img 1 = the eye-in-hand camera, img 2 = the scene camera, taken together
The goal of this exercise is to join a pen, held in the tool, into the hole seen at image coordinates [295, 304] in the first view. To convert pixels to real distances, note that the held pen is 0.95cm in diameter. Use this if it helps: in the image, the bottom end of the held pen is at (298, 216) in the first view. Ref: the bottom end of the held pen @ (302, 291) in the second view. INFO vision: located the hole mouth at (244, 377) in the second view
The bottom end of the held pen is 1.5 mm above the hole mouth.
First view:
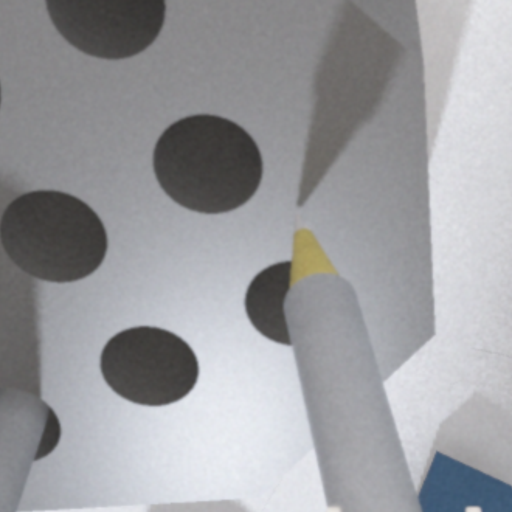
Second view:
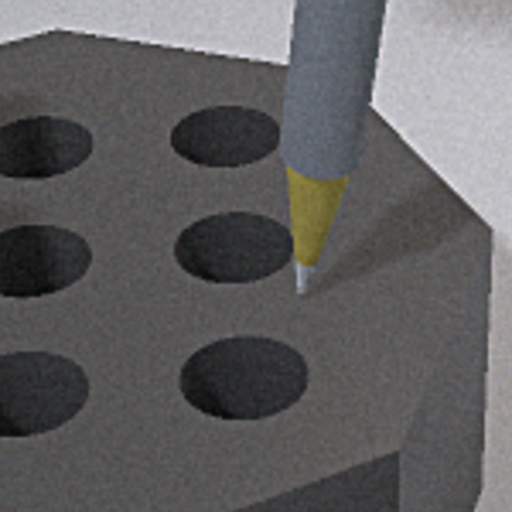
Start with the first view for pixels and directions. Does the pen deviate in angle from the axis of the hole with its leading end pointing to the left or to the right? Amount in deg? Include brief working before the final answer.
Leading end at (298, 216)
50 mm back along its center line: (357, 444)
If it were straight, that would be at (282, 432)
The difference has a component of 76.0 px to the right
At about 9.0 px/mm, that's 76.0 / 9.0 = 8.4 mm
Its tail end leans asin(8.4 / 50) = 10° that way, so its leading end points to the left
Final answer: left, 10°
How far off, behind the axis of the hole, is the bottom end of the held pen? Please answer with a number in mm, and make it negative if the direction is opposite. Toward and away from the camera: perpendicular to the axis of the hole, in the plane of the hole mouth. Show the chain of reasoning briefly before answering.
The first view: leading end at (298, 216), hole at (295, 304)
The second view: leading end at (302, 291), hole at (244, 377)
Let g be the gap along the axis, d the offset away from the first view's camera, and s the offset to the right in the first view
s ≈ -0.5 mm
In the first view it looks -12.5 mm out along the axis: 0.53 g + 0.85 d = -12.5
In the second view it looks 10.0 mm out along the axis: 0.76 g - 0.55 d - 0.34 s = 10.0
Solving: g = 1.6 mm, d = -15.7 mm
Final answer: -15.7
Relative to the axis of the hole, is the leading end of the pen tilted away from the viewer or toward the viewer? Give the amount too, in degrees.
toward, 2°
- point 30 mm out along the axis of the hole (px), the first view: (287, 425)
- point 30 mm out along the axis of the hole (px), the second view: (227, 161)
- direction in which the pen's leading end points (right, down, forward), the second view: [-0.14, 0.63, 0.76]
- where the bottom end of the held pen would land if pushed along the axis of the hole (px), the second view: (302, 301)
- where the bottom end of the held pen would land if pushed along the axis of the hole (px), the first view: (298, 211)
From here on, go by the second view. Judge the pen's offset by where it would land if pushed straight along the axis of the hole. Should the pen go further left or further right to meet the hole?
left
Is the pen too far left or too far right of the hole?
right
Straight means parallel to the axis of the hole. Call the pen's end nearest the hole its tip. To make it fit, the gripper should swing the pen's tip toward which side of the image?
Right
